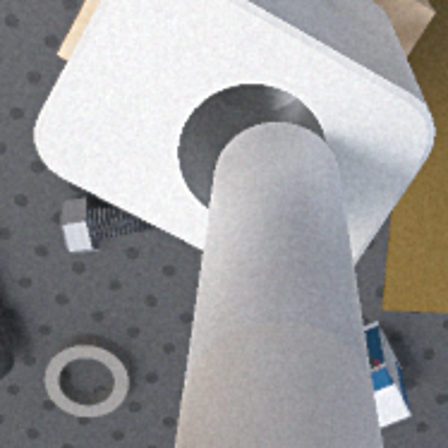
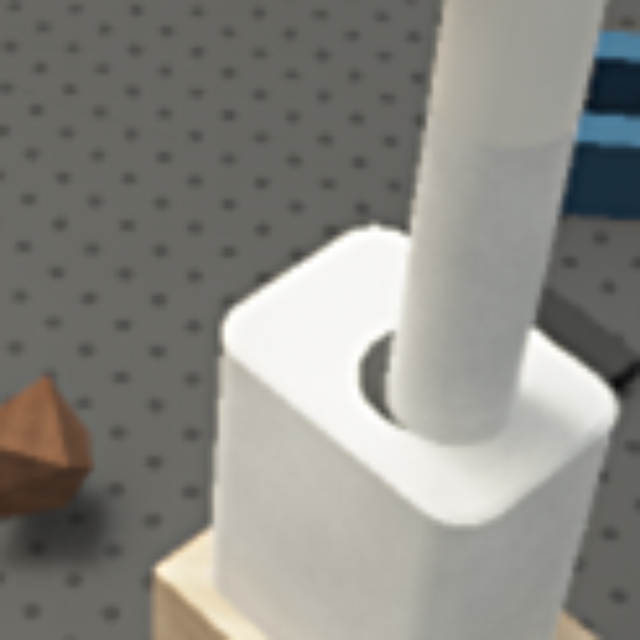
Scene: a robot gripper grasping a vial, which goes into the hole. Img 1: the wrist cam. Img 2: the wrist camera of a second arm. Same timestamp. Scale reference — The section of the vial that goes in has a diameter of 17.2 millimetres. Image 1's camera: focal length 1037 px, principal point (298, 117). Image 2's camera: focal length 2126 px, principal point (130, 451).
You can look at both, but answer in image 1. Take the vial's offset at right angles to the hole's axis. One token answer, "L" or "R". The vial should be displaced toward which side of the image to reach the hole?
L

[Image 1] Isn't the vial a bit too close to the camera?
No
